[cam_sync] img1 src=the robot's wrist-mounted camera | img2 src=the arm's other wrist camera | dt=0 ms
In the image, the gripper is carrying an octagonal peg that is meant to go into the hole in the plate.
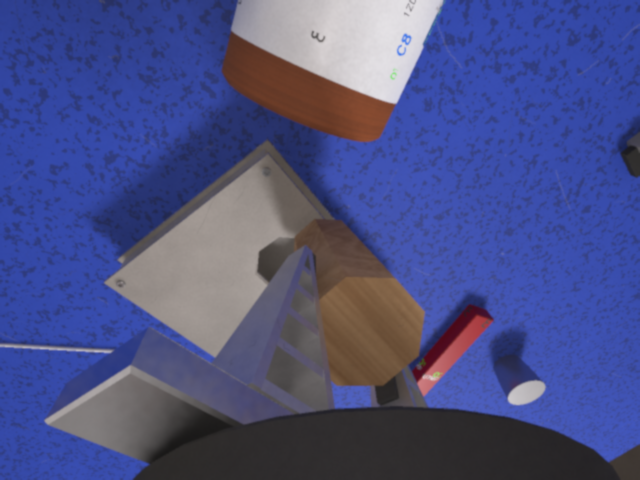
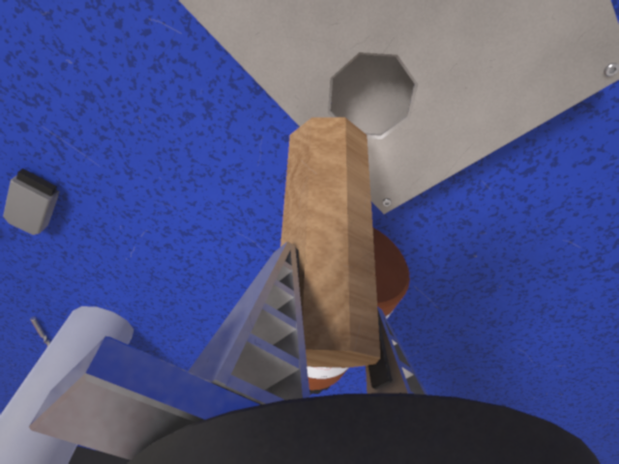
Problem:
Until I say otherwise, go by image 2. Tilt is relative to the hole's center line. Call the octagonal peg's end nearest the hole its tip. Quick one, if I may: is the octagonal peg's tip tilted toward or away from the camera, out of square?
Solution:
Toward
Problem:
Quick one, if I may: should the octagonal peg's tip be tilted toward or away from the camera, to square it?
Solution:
Away
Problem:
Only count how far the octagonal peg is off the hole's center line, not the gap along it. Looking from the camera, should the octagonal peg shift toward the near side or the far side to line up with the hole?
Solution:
Near side
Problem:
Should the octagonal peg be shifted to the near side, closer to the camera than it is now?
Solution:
Yes
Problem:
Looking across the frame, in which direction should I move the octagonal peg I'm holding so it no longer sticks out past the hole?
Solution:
To the right.
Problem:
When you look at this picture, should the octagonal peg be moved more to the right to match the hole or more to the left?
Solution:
right
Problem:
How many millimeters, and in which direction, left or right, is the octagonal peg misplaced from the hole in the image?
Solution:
16.4 mm, left
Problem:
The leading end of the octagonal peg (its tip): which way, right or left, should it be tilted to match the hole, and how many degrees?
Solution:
Right, 2°
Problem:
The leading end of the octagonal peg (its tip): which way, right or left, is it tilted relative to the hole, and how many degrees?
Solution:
Left, 2°
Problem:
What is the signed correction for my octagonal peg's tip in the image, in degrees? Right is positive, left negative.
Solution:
2°
